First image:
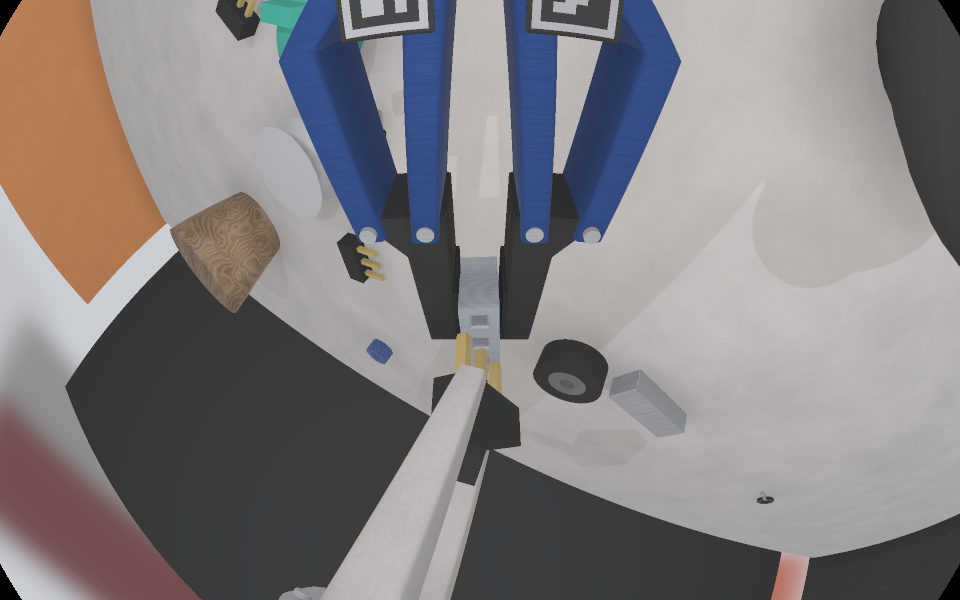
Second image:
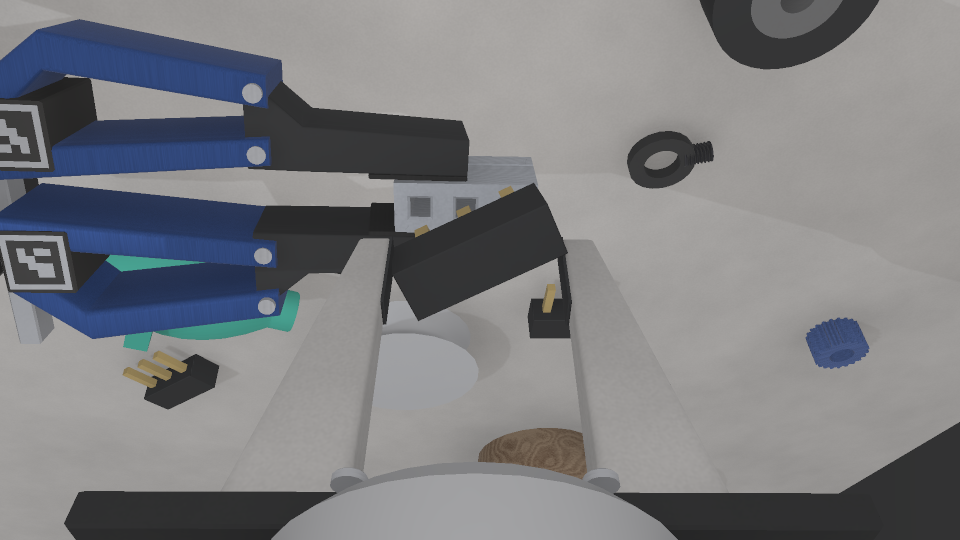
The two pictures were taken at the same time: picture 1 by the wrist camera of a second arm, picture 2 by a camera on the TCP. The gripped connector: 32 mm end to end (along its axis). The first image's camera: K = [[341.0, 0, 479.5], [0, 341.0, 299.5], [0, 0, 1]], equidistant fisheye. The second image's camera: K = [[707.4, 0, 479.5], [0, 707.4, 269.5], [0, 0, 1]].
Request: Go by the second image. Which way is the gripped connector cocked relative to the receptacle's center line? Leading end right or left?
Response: Left
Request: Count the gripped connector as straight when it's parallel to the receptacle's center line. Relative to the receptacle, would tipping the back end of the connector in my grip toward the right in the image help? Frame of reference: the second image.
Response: No
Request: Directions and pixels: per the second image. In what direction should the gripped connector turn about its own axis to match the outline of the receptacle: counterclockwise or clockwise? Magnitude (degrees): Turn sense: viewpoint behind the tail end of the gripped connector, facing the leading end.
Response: Clockwise, 25°
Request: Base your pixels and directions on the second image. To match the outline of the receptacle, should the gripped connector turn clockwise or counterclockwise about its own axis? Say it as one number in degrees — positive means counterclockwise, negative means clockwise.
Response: -25
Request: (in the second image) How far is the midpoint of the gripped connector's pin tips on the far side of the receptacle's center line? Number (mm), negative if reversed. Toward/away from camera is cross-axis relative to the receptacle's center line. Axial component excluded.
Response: 0
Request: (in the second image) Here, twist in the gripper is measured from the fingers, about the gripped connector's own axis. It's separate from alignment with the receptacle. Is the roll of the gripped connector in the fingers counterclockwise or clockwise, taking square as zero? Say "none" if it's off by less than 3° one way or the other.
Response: Counterclockwise
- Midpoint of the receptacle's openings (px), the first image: (480, 343)
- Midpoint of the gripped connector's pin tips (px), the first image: (480, 351)
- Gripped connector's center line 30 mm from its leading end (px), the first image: (480, 431)
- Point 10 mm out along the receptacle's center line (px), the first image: (480, 366)
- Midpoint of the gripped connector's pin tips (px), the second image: (465, 213)
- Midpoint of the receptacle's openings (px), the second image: (465, 209)
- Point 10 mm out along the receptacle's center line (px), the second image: (464, 222)
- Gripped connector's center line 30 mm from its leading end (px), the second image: (480, 260)
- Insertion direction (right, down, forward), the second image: [0.00, -0.42, 0.91]
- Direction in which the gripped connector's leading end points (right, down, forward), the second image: [-0.13, -0.42, 0.90]
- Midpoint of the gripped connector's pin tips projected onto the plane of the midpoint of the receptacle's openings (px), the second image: (465, 209)
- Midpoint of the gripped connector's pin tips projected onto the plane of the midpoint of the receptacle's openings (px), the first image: (480, 343)
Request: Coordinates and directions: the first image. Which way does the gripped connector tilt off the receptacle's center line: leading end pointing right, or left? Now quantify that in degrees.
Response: 0°
